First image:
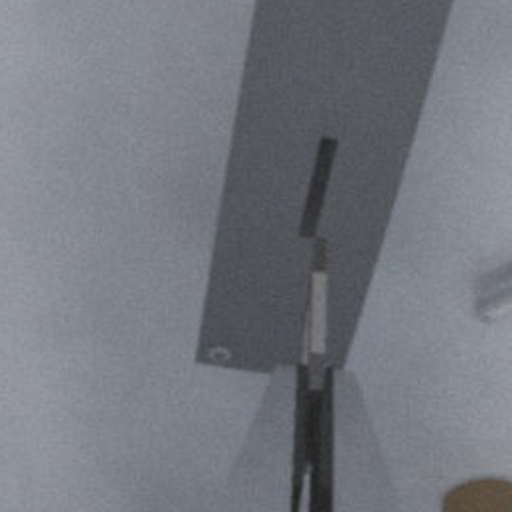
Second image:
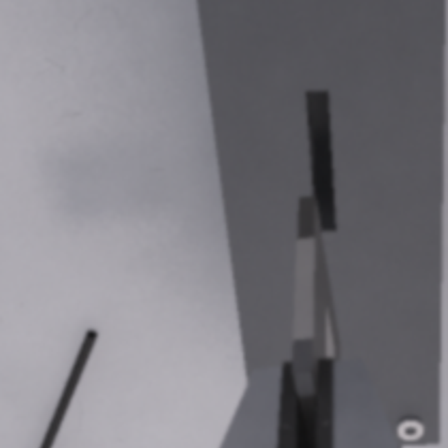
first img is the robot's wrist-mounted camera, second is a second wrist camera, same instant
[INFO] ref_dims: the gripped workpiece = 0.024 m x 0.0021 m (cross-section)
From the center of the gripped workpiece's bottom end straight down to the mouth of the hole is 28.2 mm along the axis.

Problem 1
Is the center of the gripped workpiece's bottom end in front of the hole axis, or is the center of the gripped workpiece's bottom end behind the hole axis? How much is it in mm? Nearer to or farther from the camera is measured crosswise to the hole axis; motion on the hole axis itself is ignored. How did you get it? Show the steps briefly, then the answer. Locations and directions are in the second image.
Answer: The second image: leading end at (320, 271), hole at (321, 164)
The first image: leading end at (313, 288), hole at (317, 189)
Let g be the gap along the axis, d the offset away from the second image's camera, and s the offset to the right in the second image
s ≈ -0.1 mm
In the second image it looks 14.0 mm out along the axis: 0.52 g + 0.85 d = 14.0
In the first image it looks 17.5 mm out along the axis: 0.59 g - 0.78 d - 0.18 s = 17.5
Solving: g = 28.4 mm, d = -0.9 mm
=> in front, 0.9 mm

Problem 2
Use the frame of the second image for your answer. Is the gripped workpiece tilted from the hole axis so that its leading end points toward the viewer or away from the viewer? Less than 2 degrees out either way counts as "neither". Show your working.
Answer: Leading end at (320, 271)
10 mm back along its center line: (319, 320)
If it were straight, that would be at (319, 320)
The difference has a component of 0.0 px away from the viewer
At about 6.22 px/mm, that's 0.0 / 6.22 = 0.0 mm
Its rear end leans asin(0.0 / 10) = 0° that way
=> neither

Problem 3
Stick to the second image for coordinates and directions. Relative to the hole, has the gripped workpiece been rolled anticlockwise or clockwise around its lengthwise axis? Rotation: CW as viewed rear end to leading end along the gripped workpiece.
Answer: anticlockwise
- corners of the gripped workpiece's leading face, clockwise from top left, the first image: (314, 235), (327, 237), (312, 336), (300, 335)
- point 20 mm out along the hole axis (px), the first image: (315, 254)
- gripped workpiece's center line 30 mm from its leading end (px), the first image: (309, 419)
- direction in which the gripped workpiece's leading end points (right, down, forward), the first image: [0.01, -0.45, 0.89]
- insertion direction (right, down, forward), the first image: [0.01, -0.45, 0.89]
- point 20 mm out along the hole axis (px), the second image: (321, 240)
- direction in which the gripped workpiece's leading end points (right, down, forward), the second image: [0.03, -0.58, 0.81]
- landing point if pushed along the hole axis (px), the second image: (321, 159)
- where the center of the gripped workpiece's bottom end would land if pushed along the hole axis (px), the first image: (316, 193)

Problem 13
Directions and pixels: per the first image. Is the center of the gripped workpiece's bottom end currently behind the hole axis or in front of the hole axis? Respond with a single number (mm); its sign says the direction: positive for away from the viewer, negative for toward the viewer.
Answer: 0.9
